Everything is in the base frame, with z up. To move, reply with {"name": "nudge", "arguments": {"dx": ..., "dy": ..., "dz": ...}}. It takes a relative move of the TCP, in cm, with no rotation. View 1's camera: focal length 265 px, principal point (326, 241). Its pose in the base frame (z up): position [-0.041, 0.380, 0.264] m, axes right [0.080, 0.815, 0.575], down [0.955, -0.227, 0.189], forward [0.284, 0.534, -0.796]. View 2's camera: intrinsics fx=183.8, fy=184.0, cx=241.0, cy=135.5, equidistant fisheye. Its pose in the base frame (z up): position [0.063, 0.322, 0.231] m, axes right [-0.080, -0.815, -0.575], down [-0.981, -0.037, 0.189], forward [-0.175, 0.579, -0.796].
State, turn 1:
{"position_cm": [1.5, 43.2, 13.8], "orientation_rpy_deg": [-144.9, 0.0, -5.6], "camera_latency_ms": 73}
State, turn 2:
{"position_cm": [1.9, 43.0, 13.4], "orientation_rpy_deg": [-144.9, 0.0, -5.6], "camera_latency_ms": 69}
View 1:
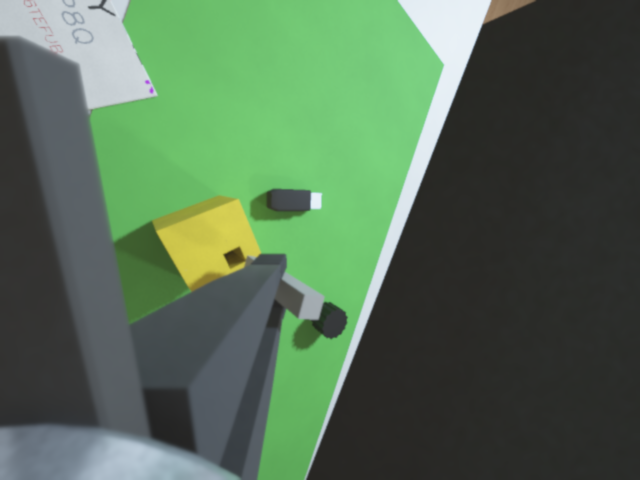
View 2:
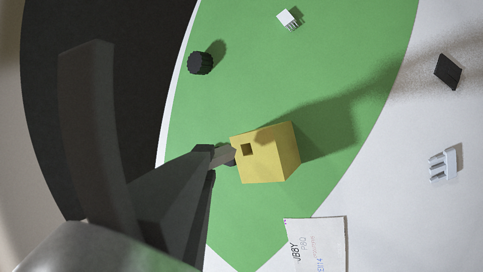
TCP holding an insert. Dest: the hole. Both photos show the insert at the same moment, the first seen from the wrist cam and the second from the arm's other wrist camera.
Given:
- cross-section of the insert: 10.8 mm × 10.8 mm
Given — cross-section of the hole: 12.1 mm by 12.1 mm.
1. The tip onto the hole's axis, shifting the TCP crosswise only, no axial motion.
{"name": "nudge", "arguments": {"dx": -0.2, "dy": -0.6, "dz": 0.0}}
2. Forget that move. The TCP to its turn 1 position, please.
{"name": "nudge", "arguments": {"dx": -0.4, "dy": 0.2, "dz": 0.4}}
